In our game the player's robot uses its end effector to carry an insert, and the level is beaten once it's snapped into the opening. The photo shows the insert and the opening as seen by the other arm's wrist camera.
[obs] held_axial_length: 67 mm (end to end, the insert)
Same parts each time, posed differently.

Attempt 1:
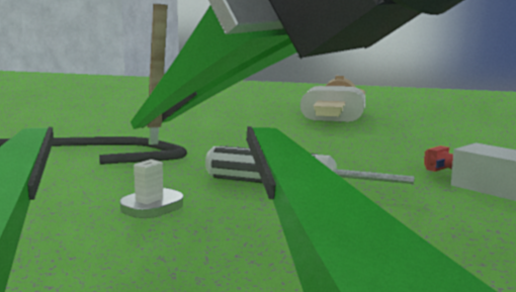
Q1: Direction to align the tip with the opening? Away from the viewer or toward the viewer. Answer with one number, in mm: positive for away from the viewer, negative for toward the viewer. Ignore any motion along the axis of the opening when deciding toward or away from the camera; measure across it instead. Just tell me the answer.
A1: +3
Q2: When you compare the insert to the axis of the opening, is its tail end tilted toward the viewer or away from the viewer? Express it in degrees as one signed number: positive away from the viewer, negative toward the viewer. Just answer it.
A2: +4
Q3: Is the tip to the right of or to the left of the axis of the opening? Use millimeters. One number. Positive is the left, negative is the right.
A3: -3
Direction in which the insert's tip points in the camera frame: [-0.05, 0.99, 0.15]
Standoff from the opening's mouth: 11 mm

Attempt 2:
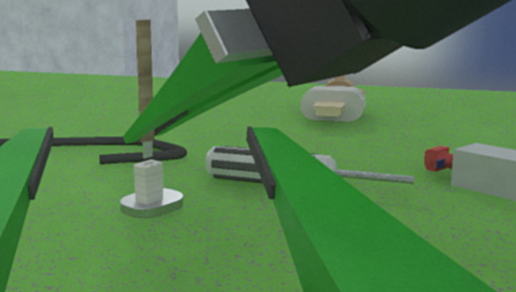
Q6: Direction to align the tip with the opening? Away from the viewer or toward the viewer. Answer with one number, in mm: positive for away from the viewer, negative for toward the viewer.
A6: 0
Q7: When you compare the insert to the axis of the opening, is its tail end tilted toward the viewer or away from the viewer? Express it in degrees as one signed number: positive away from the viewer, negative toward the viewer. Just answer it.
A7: 0
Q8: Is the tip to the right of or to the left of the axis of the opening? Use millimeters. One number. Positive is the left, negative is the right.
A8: 0
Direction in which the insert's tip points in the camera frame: [0.04, 0.98, 0.21]
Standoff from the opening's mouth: 3 mm
